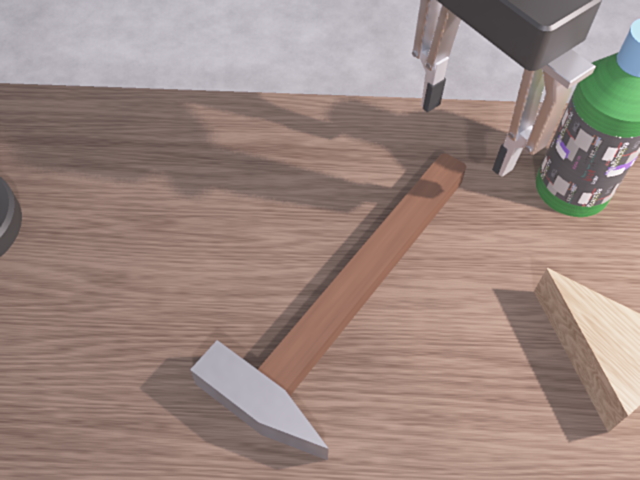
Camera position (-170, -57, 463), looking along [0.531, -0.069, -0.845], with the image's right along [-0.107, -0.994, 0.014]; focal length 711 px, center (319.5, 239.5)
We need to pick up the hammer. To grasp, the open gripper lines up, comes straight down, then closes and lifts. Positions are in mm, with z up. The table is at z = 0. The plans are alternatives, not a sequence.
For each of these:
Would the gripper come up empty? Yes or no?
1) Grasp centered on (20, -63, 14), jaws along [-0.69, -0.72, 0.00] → No
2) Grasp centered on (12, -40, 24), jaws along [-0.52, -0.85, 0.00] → Yes
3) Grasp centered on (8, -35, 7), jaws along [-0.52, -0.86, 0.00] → Yes
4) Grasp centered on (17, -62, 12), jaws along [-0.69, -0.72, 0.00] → No
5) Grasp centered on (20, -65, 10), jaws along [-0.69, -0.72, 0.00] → No
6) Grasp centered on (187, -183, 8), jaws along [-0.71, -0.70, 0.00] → Yes
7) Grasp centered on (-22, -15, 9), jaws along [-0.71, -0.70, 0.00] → Yes
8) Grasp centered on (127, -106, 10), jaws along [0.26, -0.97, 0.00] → Yes
